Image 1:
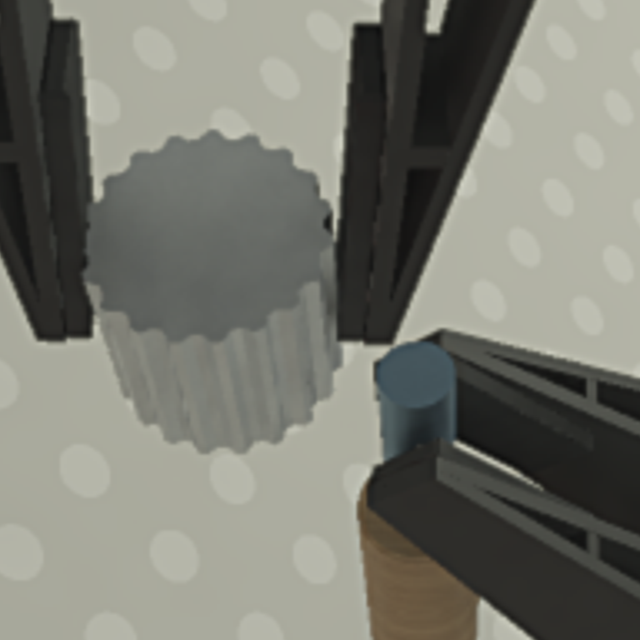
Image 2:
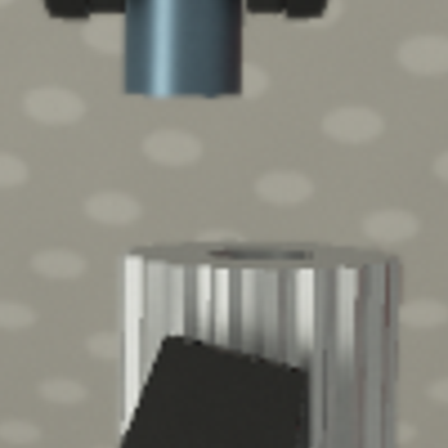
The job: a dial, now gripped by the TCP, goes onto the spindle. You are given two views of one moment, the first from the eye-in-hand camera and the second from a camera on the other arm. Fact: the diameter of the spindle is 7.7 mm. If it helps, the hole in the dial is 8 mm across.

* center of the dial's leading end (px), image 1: (229, 355)
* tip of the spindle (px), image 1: (415, 373)
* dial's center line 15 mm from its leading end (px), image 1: (209, 258)
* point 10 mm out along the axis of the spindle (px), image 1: (413, 316)
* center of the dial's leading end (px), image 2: (260, 254)
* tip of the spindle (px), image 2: (181, 94)
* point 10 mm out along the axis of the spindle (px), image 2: (177, 245)
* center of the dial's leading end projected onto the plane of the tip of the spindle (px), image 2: (265, 85)
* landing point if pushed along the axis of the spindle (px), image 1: (245, 423)
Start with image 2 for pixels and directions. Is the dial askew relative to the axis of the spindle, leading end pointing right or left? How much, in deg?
left, 1°
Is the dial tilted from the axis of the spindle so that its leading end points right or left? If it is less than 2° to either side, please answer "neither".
neither
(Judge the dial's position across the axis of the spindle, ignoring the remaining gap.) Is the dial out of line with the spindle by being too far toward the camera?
No
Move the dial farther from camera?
No
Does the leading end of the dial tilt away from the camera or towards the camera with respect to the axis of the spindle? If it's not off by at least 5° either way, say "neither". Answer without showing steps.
neither
